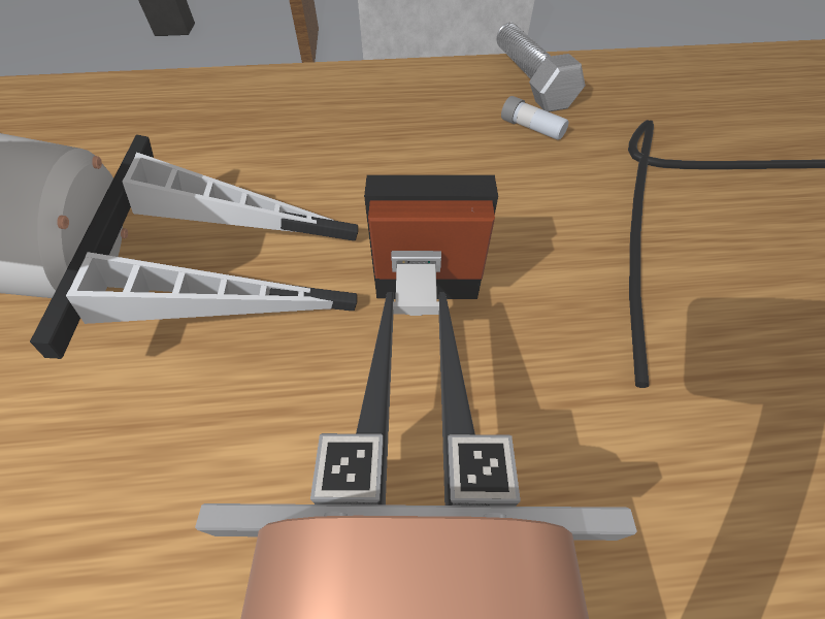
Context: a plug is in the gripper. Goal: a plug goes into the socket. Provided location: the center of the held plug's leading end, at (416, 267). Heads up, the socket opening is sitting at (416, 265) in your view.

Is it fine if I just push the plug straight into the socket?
Yes. It's lined up and straight, so push it straight in.
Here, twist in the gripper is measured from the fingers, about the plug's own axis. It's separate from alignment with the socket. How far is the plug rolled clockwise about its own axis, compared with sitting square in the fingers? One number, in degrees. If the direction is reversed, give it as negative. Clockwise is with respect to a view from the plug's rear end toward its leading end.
0
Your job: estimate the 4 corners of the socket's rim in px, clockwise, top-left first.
(396, 260), (436, 260), (435, 269), (396, 269)
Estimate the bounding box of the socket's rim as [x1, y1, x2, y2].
[396, 260, 436, 269]
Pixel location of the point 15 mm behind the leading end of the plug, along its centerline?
(416, 297)
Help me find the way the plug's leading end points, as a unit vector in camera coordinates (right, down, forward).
[0.01, -0.81, 0.59]
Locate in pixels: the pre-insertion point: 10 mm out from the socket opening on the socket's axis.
(416, 284)
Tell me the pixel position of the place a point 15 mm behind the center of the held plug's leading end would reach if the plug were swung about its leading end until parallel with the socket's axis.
(416, 297)
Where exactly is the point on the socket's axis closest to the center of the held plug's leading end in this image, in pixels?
(416, 267)
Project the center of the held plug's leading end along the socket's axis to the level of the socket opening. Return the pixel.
(416, 265)
